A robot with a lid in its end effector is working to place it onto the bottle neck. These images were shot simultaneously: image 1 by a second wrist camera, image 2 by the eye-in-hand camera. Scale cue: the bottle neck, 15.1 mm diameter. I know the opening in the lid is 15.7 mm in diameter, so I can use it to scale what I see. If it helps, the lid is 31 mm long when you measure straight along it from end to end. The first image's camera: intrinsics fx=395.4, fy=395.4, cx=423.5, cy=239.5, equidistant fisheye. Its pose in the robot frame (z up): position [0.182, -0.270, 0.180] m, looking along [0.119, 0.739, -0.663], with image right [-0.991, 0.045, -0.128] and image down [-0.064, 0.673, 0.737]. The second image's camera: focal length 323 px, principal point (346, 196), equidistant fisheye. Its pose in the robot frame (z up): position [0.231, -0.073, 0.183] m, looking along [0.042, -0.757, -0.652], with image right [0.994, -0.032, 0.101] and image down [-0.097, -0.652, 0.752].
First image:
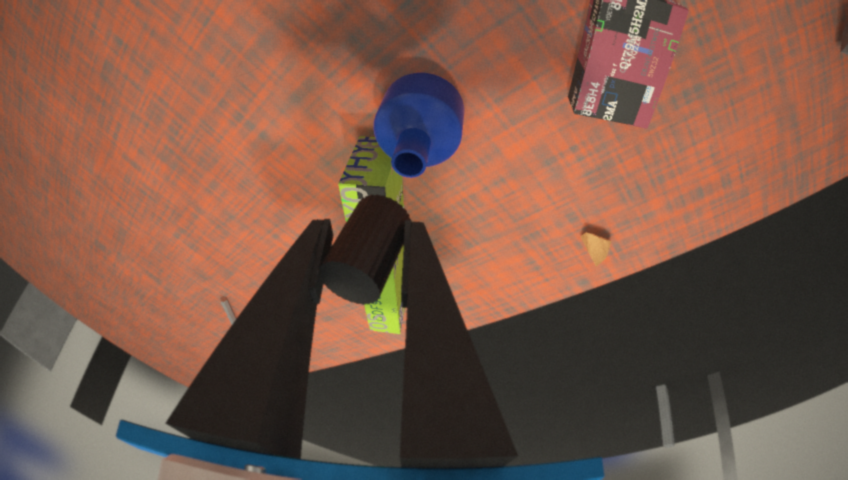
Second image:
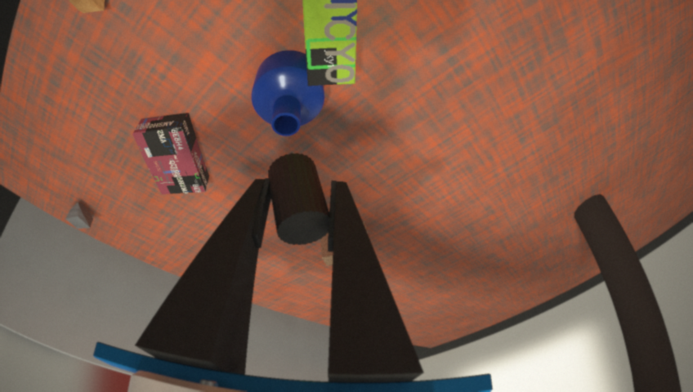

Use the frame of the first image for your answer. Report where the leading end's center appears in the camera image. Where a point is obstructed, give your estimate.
(383, 217)
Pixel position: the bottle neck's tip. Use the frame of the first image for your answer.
(408, 164)
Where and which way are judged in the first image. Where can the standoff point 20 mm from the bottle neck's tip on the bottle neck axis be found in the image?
(400, 195)
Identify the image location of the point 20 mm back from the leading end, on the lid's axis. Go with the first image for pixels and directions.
(362, 257)
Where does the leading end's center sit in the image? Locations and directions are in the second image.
(291, 171)
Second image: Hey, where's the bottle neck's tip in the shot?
(285, 125)
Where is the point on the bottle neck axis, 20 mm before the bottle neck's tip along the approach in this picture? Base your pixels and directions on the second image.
(284, 150)
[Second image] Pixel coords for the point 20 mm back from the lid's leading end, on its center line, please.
(299, 206)
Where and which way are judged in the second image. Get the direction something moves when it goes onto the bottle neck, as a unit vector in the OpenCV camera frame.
[-0.10, -0.75, 0.65]
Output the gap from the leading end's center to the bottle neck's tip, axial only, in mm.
33.5
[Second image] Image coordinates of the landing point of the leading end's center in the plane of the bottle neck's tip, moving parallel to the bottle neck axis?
(293, 125)
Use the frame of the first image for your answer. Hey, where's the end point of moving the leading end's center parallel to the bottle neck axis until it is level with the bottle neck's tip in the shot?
(399, 161)
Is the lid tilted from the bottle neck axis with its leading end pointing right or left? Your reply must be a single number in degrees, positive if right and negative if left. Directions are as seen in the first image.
9
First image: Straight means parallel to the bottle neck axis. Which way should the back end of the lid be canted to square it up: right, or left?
It should be canted right.
